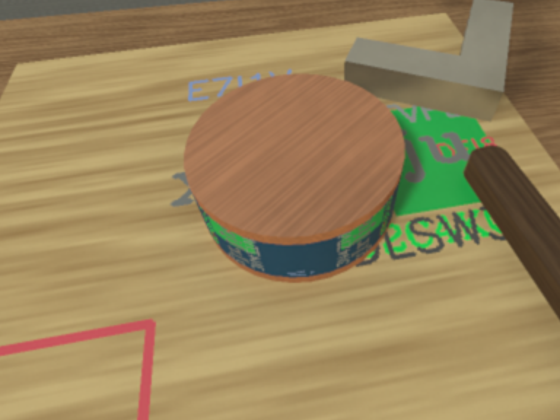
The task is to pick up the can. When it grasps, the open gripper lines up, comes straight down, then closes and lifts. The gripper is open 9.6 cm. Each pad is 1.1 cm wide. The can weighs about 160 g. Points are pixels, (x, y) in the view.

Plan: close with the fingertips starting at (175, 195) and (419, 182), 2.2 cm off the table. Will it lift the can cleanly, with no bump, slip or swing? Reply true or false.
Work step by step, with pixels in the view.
Way in: clear.
The fingers overlap it by 1.3 cm from their tips.
Width at the pads: 8.2 cm
Once gripped, the pads press on it about 10° from head-on.
Weight: about 160 g
Center of mass: (297, 170), 1.3 cm horizontally from the middle of where it's gripped
The pads can hold that.
Answer: true
